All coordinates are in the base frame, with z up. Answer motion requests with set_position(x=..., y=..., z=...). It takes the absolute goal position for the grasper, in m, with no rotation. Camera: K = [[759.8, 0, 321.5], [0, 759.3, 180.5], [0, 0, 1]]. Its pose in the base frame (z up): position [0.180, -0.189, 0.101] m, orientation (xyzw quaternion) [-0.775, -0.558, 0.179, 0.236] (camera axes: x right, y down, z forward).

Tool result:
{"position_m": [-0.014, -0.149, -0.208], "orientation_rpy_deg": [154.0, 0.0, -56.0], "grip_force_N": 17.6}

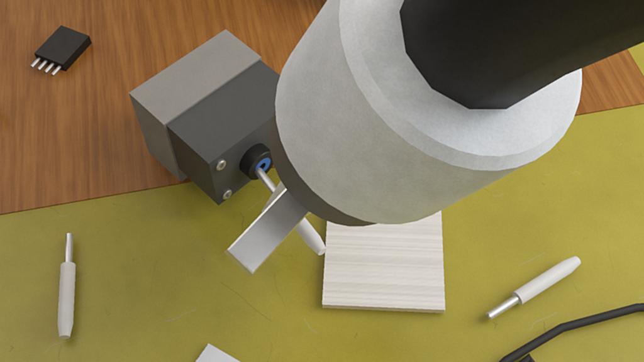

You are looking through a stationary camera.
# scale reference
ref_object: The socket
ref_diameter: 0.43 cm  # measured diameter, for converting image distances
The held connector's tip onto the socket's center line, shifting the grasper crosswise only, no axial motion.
set_position(x=-0.016, y=-0.146, z=-0.209)
